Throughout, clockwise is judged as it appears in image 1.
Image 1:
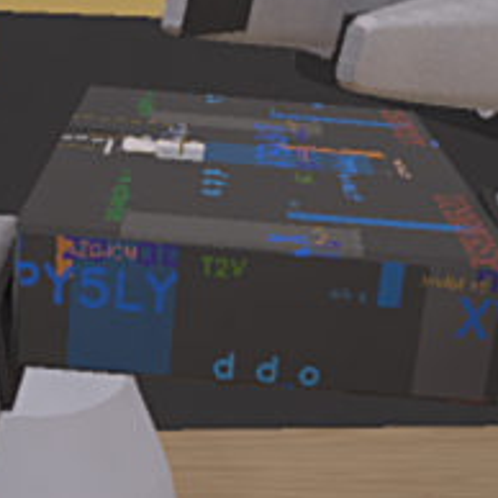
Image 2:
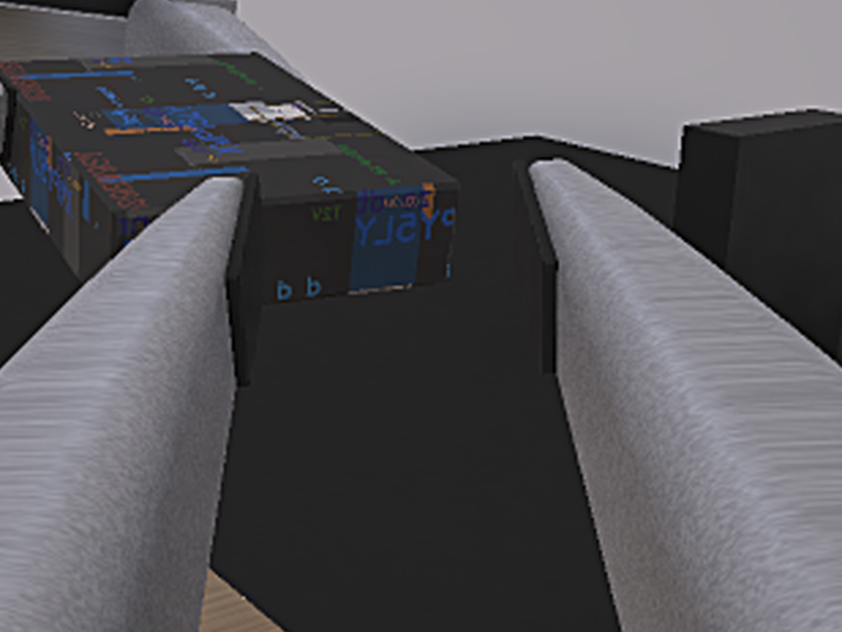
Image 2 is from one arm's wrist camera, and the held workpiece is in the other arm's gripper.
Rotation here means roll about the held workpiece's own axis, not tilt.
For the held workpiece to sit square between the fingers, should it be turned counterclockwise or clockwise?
Counterclockwise
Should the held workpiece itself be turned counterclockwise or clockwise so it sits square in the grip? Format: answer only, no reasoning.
Counterclockwise
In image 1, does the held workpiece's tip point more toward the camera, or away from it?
Away
